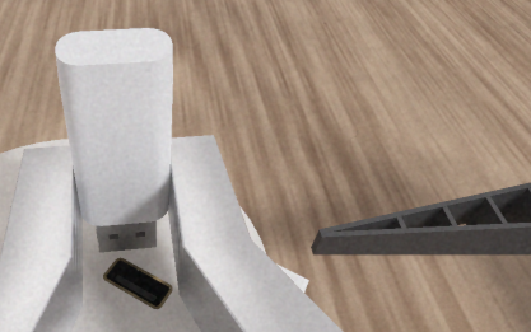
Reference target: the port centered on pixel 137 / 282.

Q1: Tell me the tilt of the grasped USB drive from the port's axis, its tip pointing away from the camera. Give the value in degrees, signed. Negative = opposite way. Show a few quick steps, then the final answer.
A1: If it were straight, the grasped USB drive would be seen about 38° from end-on
It's seen about 32° from end-on
Its upper end leans 38 - 32 = 6° towards the camera, so its tip points away from the camera
Final answer: 6
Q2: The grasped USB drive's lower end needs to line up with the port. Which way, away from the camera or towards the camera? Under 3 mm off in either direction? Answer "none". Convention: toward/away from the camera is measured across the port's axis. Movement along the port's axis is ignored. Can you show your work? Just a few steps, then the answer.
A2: Tip at [127, 241], port at [137, 282]
Gap along the axis ≈ 3.7 mm
Pushed straight in, it lands at [127, 251]
Its miss has a component of 30.6 px away from the camera
Scale that way ≈ 4.06 px/mm
Offset = 30.6 / 4.06 = 7.5 mm
Final answer: Towards
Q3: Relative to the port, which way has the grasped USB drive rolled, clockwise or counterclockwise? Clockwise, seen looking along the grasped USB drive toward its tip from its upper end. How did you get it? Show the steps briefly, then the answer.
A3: Across its tip, its midline runs from [98, 243] to [155, 238]
Matched to the port, that would run from [104, 228] to [151, 254]
So it's rolled about 38° counterclockwise
Final answer: Counterclockwise
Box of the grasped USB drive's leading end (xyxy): [98, 229, 156, 253]
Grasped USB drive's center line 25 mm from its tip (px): [122, 164]
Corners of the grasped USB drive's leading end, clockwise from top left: [98, 234], [154, 229], [156, 247], [99, 253]
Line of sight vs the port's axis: 34 degrees
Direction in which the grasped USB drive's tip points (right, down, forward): [-0.03, 0.71, 0.70]
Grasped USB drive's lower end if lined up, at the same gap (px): [138, 272]
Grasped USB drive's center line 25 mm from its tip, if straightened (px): [129, 154]
